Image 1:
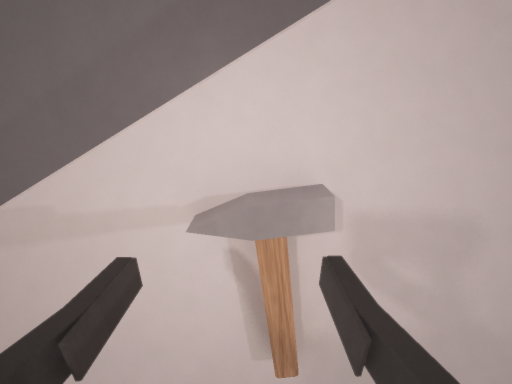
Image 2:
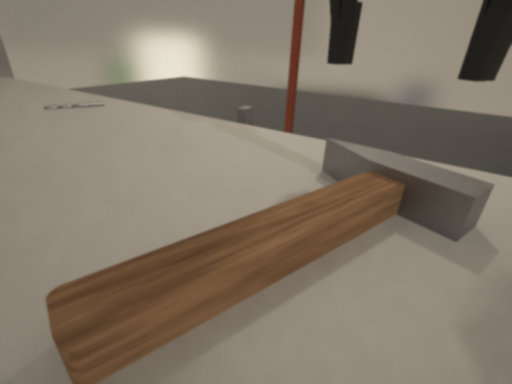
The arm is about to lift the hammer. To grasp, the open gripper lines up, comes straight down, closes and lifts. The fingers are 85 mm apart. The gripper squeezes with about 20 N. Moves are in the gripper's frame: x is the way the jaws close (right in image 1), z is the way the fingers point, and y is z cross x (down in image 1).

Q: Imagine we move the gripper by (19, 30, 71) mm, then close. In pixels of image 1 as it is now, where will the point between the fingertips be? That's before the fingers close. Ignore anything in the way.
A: (262, 240)

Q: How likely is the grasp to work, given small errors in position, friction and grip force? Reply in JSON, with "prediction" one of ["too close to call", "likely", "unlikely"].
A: {"prediction": "likely"}

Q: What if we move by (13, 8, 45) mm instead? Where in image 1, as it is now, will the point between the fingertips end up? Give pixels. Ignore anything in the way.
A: (257, 234)

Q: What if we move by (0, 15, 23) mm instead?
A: (235, 264)

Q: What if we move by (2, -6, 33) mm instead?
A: (238, 226)

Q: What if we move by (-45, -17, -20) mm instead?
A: (95, 271)

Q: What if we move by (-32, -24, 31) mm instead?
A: (178, 200)

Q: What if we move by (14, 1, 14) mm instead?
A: (259, 253)

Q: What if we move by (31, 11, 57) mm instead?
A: (280, 228)

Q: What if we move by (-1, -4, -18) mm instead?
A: (224, 294)
